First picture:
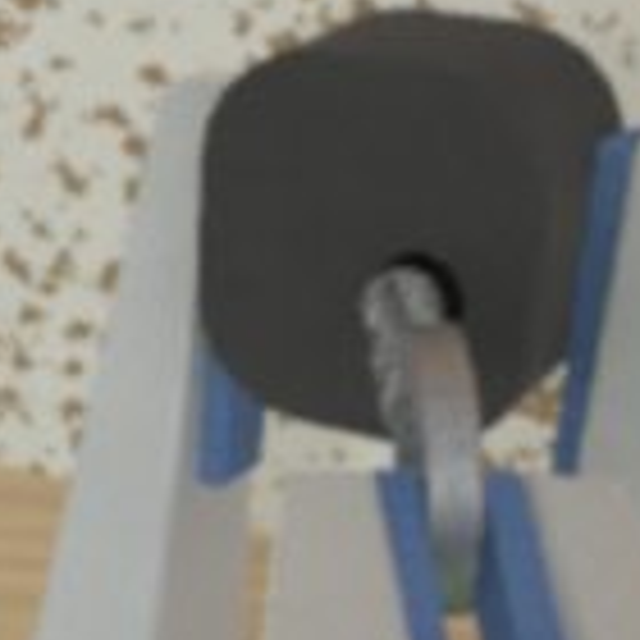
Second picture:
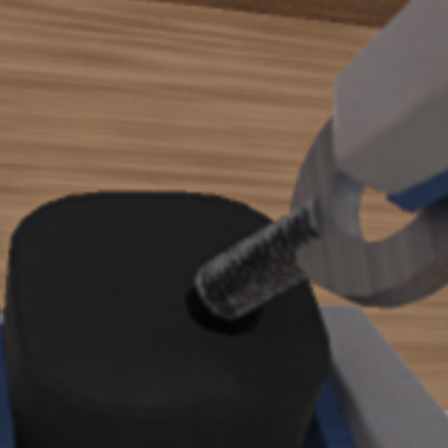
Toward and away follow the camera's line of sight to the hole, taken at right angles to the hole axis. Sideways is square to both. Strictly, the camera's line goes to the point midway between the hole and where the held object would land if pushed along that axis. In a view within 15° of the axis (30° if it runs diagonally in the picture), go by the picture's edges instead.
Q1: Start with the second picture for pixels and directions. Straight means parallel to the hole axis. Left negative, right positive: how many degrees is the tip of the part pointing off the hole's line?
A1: -34°

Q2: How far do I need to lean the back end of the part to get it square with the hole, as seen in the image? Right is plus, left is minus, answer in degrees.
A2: -34°

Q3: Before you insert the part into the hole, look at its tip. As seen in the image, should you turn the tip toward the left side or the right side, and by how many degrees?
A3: The right side, 34 degrees

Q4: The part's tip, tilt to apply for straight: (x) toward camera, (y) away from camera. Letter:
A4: x

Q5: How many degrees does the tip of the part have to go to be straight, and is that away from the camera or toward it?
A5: 4°, toward the camera

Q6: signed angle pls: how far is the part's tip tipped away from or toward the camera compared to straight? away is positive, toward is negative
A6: +4°

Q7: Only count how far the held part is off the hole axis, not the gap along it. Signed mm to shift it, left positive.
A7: -0.7 mm

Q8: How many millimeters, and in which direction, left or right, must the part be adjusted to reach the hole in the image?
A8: 0.7 mm, right
